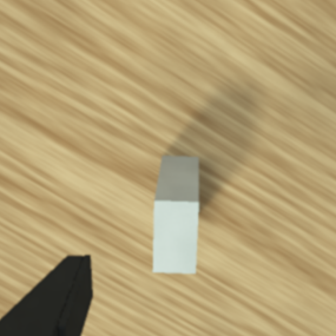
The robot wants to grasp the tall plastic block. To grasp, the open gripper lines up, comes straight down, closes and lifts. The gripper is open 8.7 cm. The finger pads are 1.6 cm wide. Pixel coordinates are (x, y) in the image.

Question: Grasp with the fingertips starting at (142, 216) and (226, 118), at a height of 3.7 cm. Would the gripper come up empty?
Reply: Yes.
